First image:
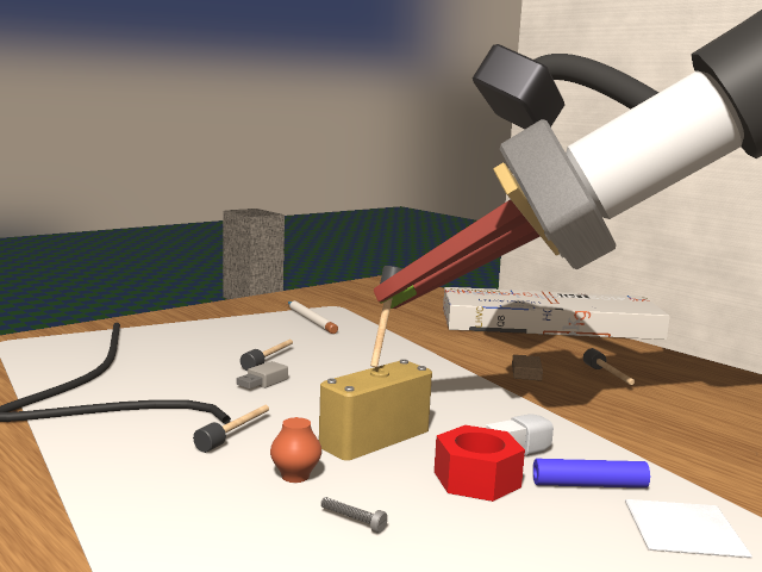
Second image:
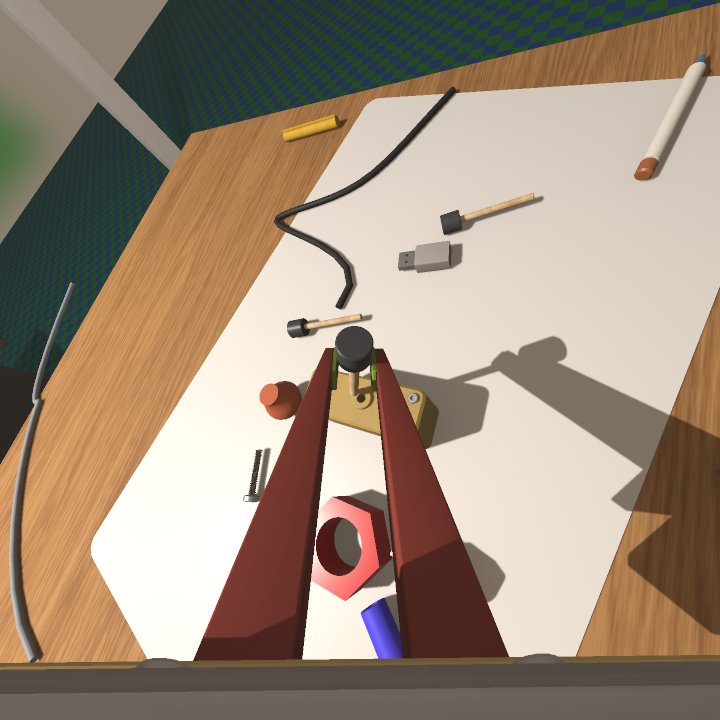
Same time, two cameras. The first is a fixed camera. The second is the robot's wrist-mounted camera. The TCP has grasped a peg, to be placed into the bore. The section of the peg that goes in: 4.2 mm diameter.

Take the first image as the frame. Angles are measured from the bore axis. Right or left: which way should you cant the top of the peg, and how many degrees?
Left, 9 degrees
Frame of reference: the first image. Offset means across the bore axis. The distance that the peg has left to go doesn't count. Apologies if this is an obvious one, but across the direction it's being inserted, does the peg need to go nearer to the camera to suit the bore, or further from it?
further
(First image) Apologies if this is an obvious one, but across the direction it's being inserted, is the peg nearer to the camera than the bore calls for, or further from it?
nearer
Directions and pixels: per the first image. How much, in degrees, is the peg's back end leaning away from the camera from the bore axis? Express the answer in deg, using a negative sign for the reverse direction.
22
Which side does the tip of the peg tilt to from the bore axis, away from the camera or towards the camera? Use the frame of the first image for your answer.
Towards
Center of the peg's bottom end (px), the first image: [373, 366]
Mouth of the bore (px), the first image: [379, 371]
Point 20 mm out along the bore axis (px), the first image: [381, 336]
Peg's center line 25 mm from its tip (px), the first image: [383, 322]
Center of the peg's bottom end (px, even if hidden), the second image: [354, 392]
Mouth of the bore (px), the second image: [361, 398]
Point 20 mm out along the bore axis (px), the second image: [343, 387]
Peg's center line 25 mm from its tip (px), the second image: [354, 374]
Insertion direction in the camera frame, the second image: [0.38, 0.35, 0.86]
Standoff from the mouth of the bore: 2.7 mm
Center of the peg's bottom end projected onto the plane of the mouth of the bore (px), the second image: [356, 393]
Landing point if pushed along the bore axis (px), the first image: [373, 371]
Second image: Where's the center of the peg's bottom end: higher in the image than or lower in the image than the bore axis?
Higher
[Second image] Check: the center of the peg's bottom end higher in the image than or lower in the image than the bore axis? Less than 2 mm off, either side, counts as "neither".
Higher
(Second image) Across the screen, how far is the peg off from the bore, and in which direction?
2.6 mm to the left
